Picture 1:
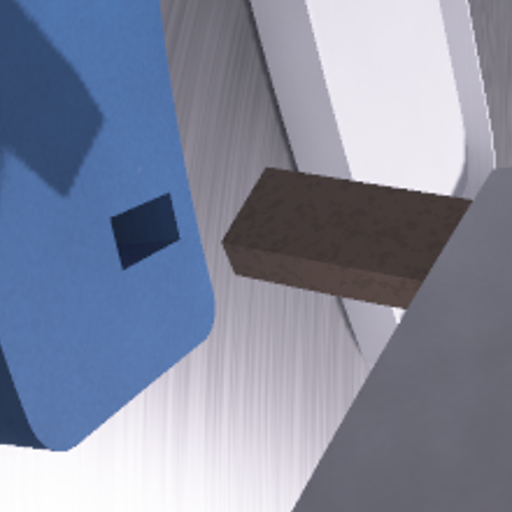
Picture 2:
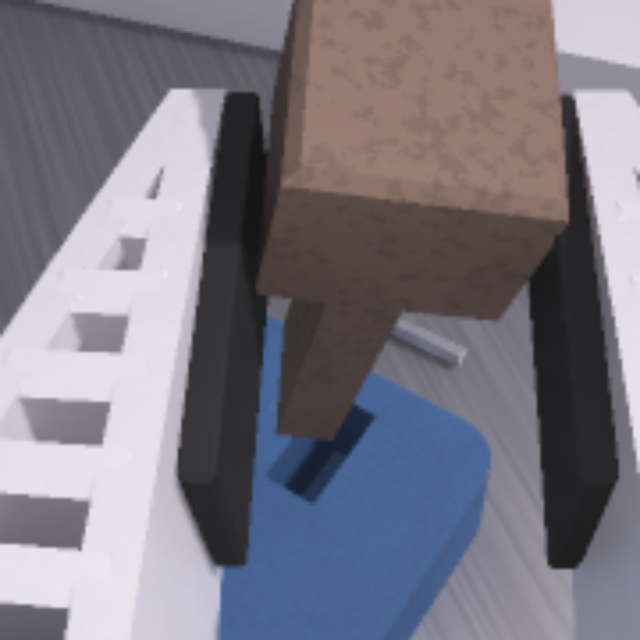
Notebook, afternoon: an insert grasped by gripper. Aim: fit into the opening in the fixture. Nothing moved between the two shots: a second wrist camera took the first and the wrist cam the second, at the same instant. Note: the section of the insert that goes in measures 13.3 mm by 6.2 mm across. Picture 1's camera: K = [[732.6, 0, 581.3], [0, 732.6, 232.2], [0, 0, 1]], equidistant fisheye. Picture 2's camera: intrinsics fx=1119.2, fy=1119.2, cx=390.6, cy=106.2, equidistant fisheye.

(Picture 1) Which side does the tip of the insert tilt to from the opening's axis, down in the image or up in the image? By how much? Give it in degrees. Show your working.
Tip at (248, 219)
20 mm back along its center line: (393, 245)
If it were straight, that would be at (391, 204)
The difference has a component of 41.1 px down in the image
At about 8.41 px/mm, that's 41.1 / 8.41 = 4.9 mm
Its rear end leans asin(4.9 / 20) = 14° that way, so its tip points up in the image
Answer: 14° up
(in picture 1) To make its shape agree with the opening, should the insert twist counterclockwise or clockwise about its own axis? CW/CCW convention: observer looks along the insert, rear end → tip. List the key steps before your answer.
Across its tip, its midline runs from (226, 258) to (269, 183)
Matched to the opening, that would run from (222, 234) to (272, 206)
So it's rolled about 31° counterclockwise
Answer: Clockwise
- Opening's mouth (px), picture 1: (146, 229)
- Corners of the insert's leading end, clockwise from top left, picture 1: (265, 166), (274, 199), (233, 274), (219, 242)
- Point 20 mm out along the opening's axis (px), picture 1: (264, 216)
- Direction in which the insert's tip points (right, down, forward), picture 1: [-0.99, -0.16, 0.03]
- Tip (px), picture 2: (307, 381)
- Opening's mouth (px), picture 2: (321, 445)
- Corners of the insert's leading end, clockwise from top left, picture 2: (283, 323), (337, 329), (332, 441), (275, 435)
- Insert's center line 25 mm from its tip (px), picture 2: (346, 285)
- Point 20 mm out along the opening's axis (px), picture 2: (310, 367)
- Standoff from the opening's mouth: 18.1 mm
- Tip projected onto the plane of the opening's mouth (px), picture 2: (317, 450)
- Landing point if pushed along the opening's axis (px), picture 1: (143, 230)
